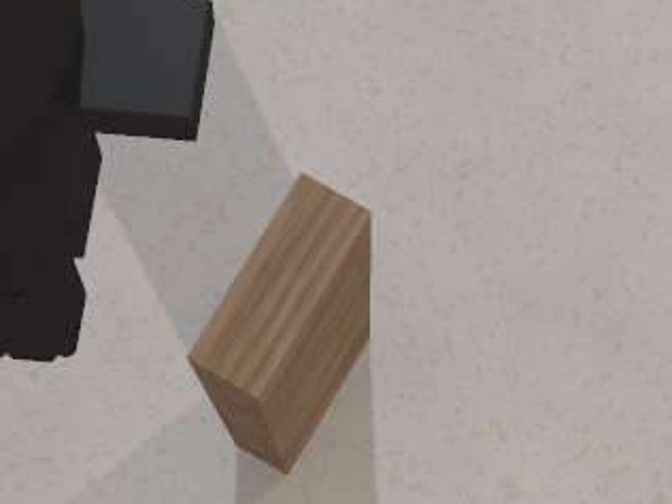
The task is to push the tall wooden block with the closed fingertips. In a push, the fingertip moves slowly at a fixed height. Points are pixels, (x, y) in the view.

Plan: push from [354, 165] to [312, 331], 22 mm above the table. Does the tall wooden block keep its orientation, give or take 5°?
Yes
